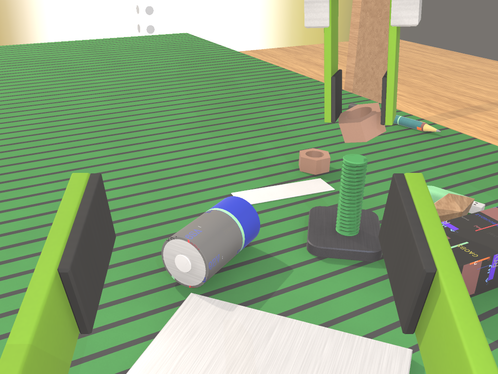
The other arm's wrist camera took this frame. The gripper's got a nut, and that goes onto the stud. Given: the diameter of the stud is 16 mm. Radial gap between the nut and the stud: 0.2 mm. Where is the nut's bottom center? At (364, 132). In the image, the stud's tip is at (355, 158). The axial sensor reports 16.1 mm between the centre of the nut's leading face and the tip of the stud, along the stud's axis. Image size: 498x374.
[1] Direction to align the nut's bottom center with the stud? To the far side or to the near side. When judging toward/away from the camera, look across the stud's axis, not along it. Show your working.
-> Bottom at (364, 132), stud at (355, 158)
Gap along the axis ≈ 16.1 mm
Pushed straight on, it lands at (361, 156)
Its miss has a component of 2.2 px to the far side
Scale that way ≈ 0.57 px/mm
Offset = 2.2 / 0.57 = 3.9 mm
Answer: near side
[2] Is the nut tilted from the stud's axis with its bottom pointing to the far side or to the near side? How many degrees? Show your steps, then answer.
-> Bottom at (364, 132)
10 mm back along its center line: (360, 118)
If it were straight, that would be at (366, 117)
The difference has a component of 0.5 px to the near side
At about 0.48 px/mm, that's 0.5 / 0.48 = 1.0 mm
Its top leans asin(1.0 / 10) = 6° that way, so its bottom points to the far side
Answer: 6° to the far side
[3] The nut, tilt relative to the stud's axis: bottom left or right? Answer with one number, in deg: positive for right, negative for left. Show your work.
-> Bottom at (364, 132)
10 mm back along its center line: (360, 118)
If it were straight, that would be at (366, 117)
The difference has a component of 5.9 px left
At about 1.66 px/mm, that's 5.9 / 1.66 = 3.6 mm
Its top leans asin(3.6 / 10) = 21° that way, so its bottom points right
Answer: 21
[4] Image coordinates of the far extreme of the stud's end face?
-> (355, 154)
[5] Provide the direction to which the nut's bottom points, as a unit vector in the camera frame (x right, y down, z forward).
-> [0.36, 0.84, 0.41]
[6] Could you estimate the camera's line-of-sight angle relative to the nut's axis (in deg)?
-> 67
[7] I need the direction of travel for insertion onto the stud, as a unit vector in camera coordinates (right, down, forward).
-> [-0.02, 0.91, 0.42]
